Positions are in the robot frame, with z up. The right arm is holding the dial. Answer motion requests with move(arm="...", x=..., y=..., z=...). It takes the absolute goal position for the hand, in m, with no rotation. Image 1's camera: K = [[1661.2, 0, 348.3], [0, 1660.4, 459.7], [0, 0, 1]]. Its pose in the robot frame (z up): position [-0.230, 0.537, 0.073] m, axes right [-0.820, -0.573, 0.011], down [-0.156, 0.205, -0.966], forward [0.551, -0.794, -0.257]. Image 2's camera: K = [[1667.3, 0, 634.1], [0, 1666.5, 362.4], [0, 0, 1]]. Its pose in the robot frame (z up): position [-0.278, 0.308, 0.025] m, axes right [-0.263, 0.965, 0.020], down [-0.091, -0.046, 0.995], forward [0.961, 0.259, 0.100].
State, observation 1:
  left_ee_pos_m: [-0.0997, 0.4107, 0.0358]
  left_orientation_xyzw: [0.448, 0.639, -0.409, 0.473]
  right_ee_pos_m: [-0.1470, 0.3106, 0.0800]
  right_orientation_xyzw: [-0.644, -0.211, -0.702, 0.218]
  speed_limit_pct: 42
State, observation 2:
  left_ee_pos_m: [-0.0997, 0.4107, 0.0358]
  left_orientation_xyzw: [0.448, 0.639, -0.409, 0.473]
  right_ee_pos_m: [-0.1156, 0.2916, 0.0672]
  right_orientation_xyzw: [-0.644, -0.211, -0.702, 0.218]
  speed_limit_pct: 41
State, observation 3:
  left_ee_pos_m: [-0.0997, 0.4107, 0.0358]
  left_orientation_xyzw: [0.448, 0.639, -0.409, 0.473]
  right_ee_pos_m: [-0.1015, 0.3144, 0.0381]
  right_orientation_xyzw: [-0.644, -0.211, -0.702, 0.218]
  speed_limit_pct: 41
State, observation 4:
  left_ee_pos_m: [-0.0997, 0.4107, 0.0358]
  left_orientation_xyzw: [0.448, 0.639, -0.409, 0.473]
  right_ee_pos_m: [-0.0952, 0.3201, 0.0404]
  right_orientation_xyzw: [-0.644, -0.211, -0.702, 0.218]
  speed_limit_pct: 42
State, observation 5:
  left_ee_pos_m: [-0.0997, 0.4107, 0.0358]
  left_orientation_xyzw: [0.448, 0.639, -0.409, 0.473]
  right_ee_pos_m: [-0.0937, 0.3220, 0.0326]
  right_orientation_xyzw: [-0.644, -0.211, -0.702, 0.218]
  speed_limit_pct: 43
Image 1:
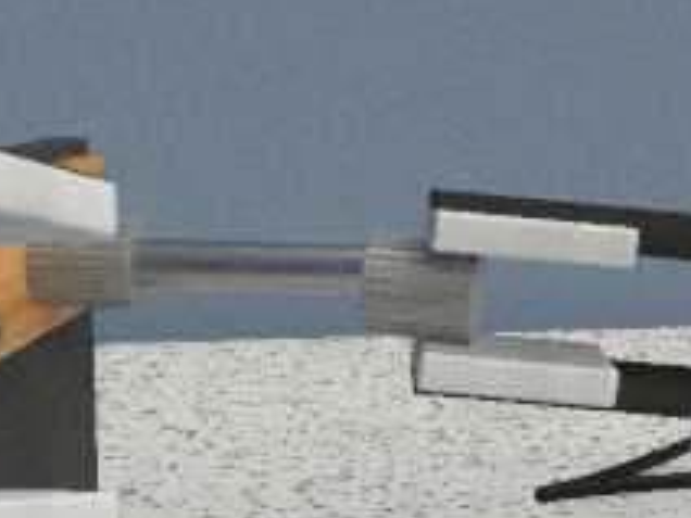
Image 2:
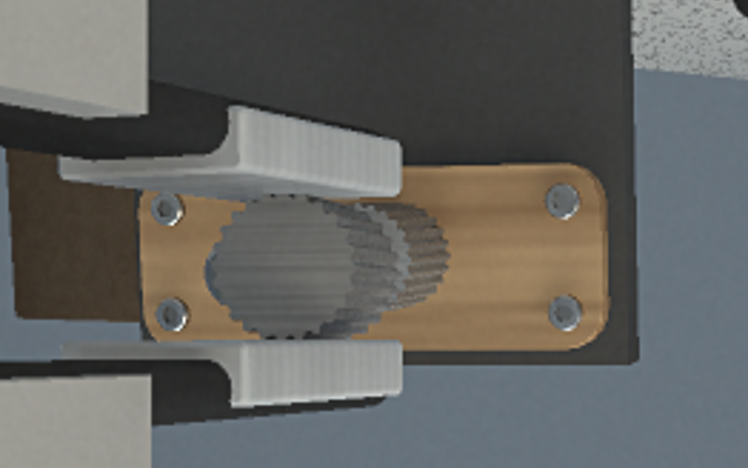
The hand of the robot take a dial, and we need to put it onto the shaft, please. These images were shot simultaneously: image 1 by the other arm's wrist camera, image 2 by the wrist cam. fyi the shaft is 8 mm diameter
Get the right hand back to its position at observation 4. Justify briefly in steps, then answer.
Now at [-0.0937, 0.3220, 0.0326]
Move by [-0.0015, -0.0019, 0.0078]
x: -0.0937 - 0.0015 = -0.0952
y: 0.3220 - 0.0019 = 0.3201
z: 0.0326 + 0.0078 = 0.0404
Answer: move(arm="right", x=-0.0952, y=0.3201, z=0.0404)
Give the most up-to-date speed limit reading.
43%
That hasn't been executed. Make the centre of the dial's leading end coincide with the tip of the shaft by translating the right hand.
move(arm="right", x=-0.0868, y=0.3110, z=0.0327)
